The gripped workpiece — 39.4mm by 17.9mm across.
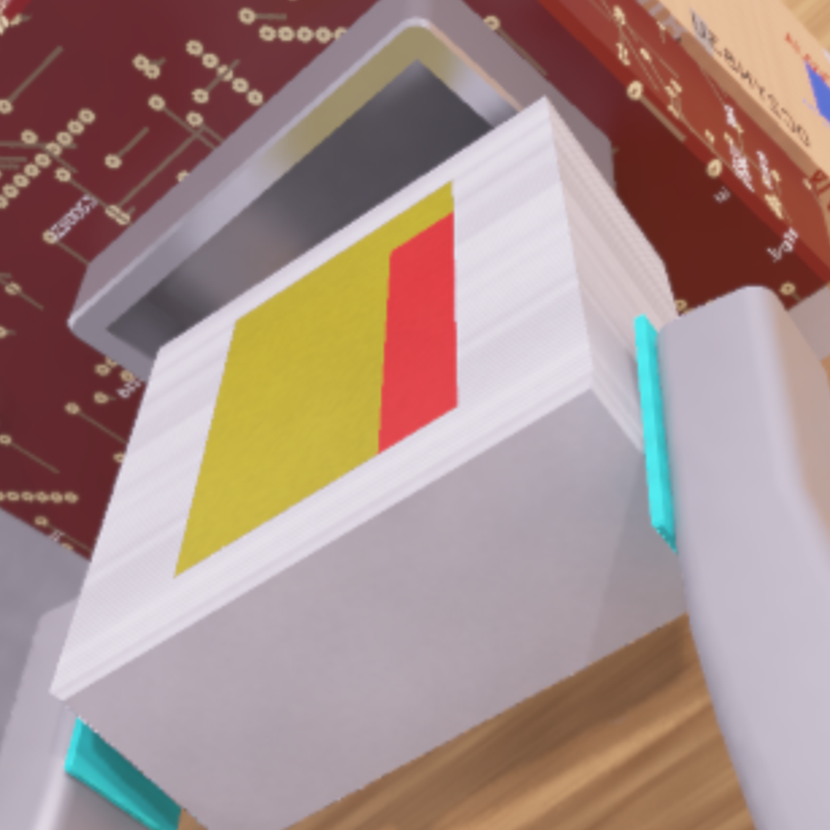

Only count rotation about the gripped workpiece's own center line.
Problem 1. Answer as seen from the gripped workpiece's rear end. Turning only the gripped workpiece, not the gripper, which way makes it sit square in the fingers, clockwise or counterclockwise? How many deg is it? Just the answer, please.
Clockwise, 2 degrees
